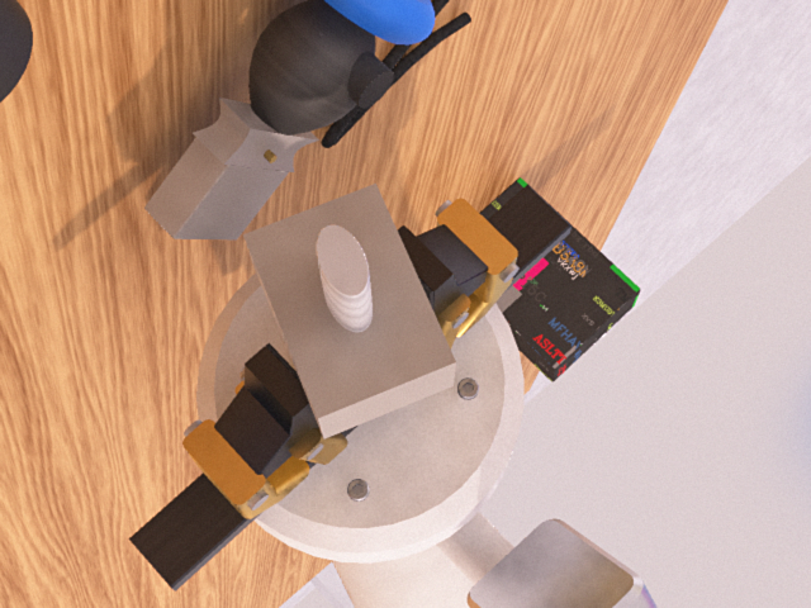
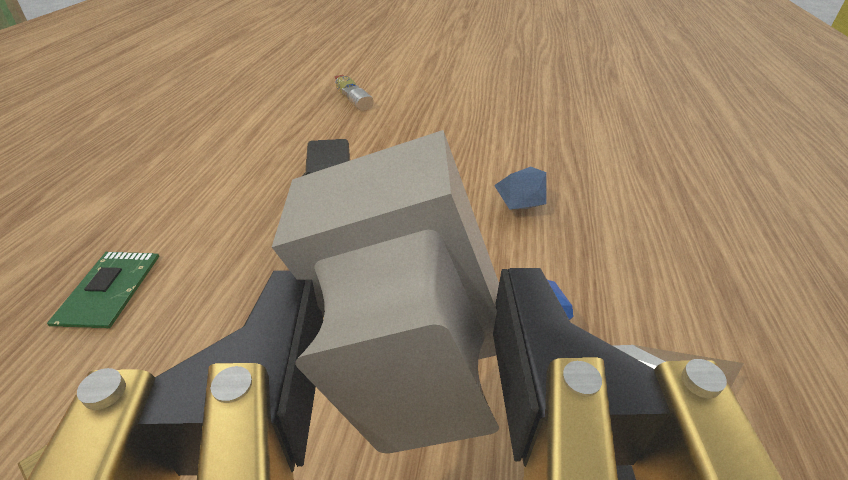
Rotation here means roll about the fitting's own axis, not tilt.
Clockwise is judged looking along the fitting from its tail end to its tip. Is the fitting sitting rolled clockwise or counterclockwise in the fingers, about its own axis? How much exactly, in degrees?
counterclockwise, 20°
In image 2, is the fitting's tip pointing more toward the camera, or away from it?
away
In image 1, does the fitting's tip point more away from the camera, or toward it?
toward
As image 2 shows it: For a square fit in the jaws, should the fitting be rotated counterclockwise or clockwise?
clockwise
